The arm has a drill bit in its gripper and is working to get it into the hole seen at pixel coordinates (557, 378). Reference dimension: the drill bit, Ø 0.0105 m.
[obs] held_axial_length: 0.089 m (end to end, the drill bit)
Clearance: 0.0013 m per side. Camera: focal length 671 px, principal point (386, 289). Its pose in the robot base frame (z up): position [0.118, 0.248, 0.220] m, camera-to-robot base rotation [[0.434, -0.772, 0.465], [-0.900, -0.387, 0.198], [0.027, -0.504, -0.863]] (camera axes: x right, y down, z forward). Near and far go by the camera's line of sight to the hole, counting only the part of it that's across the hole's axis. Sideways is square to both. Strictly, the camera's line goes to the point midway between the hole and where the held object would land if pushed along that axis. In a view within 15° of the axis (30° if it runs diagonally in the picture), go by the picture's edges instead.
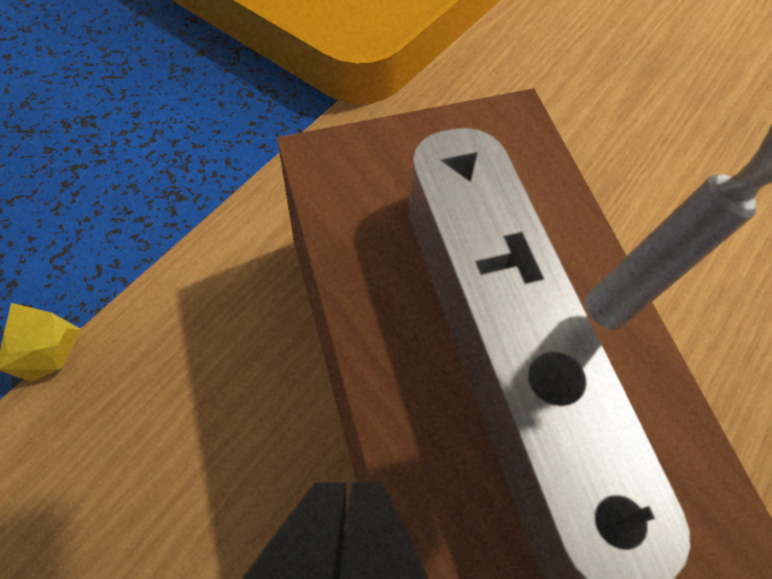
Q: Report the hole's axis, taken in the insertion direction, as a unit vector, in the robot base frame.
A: [0.00, 0.00, -1.00]
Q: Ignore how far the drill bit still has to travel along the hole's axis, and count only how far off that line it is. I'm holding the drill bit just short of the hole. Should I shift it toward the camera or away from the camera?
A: I should shift it toward the camera.
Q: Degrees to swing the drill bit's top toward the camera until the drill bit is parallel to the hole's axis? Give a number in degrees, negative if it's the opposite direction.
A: 18.0
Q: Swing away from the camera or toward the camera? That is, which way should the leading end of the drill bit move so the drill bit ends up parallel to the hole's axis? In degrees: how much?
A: 18.0° away
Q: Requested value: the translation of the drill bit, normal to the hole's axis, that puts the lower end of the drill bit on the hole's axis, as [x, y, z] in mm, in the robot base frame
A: [-16.6, 3.5, 0.0]
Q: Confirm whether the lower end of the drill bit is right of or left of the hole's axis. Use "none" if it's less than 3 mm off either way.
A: none
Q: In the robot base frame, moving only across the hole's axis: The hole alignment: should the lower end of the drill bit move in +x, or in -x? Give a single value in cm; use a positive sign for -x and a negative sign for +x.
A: 1.7
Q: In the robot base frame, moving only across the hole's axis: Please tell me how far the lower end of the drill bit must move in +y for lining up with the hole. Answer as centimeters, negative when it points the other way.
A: 0.3
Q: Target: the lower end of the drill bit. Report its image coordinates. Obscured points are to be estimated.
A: (602, 312)
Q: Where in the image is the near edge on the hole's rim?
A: (543, 400)
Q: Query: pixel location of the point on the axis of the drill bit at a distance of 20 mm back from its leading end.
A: (662, 258)
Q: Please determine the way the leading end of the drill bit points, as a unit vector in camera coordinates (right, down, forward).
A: [-0.37, 0.57, 0.73]
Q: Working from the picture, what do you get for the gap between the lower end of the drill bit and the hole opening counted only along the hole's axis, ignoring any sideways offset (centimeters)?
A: 0.6
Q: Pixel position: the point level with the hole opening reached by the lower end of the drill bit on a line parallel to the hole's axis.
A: (594, 324)
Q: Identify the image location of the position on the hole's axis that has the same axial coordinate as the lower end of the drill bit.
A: (564, 367)
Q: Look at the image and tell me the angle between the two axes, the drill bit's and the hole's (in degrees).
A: 21.5
